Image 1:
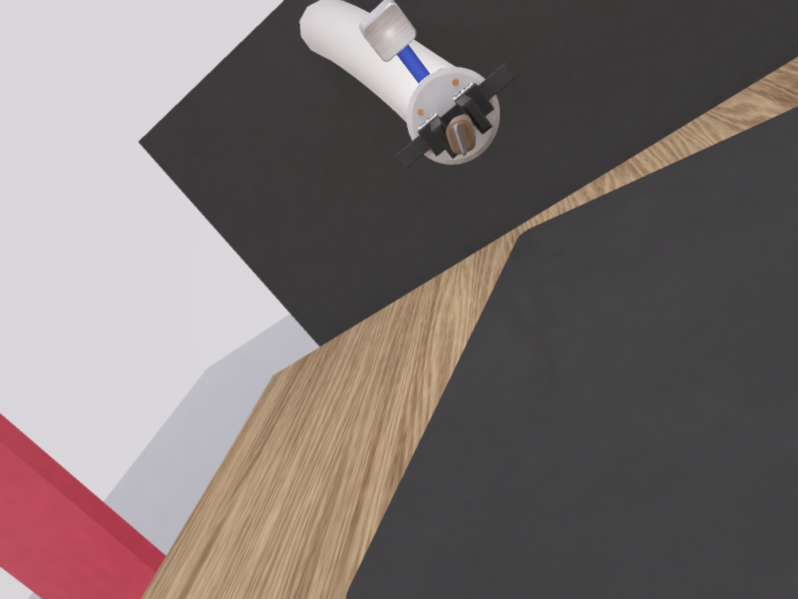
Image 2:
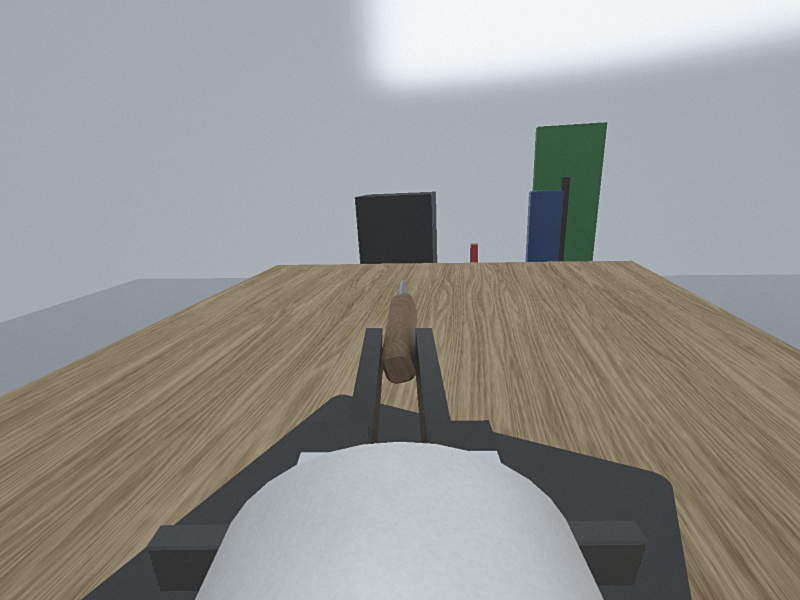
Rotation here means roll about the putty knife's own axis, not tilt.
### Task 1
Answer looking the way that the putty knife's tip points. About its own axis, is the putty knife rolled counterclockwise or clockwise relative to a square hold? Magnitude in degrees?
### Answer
Counterclockwise, 18.5°

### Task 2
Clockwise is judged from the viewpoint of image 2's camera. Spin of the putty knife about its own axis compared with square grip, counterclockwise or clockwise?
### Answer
Counterclockwise

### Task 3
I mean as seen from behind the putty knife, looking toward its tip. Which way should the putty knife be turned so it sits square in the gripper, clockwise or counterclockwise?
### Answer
Clockwise

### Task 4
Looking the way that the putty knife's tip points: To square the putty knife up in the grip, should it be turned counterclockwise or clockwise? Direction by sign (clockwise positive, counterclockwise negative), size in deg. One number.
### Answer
18.5
